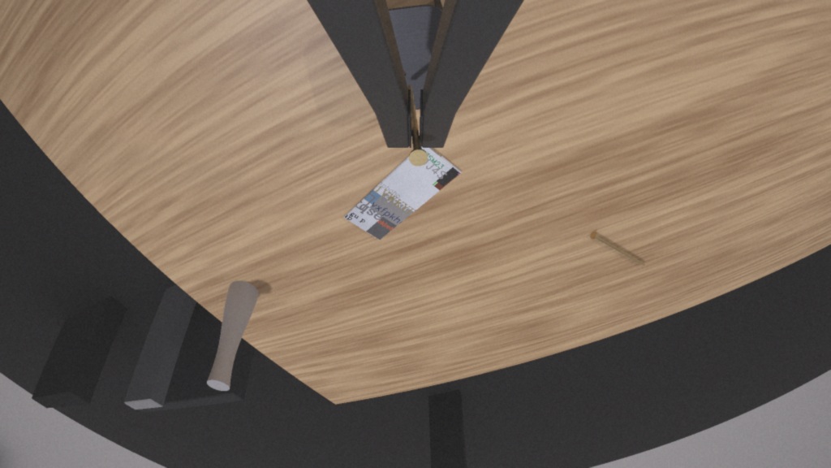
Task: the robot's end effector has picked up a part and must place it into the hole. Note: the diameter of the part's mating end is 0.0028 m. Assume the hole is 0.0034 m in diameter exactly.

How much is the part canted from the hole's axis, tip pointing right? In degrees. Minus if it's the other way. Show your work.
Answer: Tip at (408, 85)
50 mm back along its center line: (414, 127)
If it were straight, that would be at (409, 137)
The difference has a component of 4.6 px right
At about 2.66 px/mm, that's 4.6 / 2.66 = 1.7 mm
Its back end leans asin(1.7 / 50) = 2° that way, so its tip points left
Answer: -2
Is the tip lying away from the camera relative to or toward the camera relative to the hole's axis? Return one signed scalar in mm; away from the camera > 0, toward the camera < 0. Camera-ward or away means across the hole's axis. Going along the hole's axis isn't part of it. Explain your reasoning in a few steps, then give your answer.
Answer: Tip at (408, 85), hole at (402, 74)
Gap along the axis ≈ 4.6 mm
Pushed straight in, it lands at (408, 81)
Its miss has a component of 7.4 px away from the camera
Scale that way ≈ 1.87 px/mm
Offset = 7.4 / 1.87 = 4.0 mm
Answer: 4.0
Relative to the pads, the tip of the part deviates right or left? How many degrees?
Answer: 3° left
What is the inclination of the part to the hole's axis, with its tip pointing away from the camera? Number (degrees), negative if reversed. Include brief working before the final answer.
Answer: If it were straight, the part would be seen about 24° from end-on
It's seen about 19° from end-on
Its back end leans 24 - 19 = 5° toward the camera, so its tip points away from the camera
Answer: 5
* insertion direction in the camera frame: [-0.02, -0.69, 0.72]
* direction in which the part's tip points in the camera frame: [-0.06, -0.62, 0.78]
